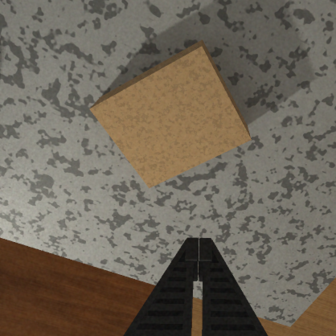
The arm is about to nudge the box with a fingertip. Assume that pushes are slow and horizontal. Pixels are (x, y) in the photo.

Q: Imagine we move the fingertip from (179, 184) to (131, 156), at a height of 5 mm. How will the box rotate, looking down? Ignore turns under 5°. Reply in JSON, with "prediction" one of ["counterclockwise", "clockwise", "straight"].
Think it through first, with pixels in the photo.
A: In the photo, it goes mostly left.
The center of mass is at (174, 117). Projected to the push's height, it's at (175, 113).
The push's line passes below the center of mass.
Pushing left, below the center of mass, turns it clockwise.
Answer: {"prediction": "clockwise"}
